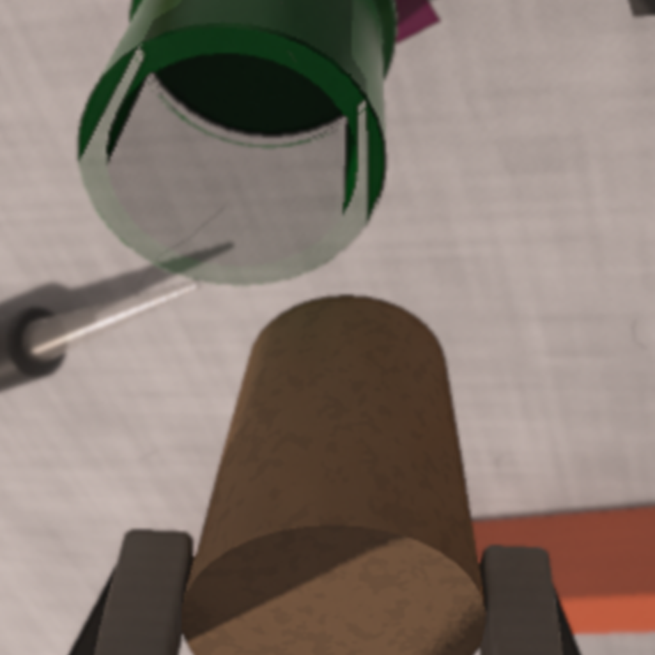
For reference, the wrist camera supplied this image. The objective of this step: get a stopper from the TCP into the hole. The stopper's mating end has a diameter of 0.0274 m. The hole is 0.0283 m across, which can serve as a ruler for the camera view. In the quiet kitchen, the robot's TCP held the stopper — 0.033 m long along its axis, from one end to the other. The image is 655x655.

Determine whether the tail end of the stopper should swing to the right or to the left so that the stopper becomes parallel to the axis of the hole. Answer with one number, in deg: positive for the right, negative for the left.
1.4
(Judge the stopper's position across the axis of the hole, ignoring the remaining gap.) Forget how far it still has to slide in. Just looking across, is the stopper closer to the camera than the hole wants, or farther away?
farther away
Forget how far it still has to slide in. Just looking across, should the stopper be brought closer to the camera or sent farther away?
closer
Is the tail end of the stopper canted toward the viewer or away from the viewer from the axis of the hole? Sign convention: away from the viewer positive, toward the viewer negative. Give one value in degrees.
0.9
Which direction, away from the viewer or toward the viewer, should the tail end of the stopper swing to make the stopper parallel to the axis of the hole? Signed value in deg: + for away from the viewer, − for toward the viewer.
-0.9
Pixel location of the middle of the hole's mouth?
(233, 165)
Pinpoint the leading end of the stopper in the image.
(347, 372)
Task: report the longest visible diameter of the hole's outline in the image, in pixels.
252
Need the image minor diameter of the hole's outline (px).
211
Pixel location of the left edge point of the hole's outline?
(106, 154)
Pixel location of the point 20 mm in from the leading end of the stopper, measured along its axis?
(340, 508)
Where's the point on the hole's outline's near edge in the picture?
(240, 53)
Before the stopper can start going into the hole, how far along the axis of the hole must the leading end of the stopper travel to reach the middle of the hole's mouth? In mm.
1.8 mm
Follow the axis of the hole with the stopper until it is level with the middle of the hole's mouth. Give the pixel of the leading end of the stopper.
(347, 362)
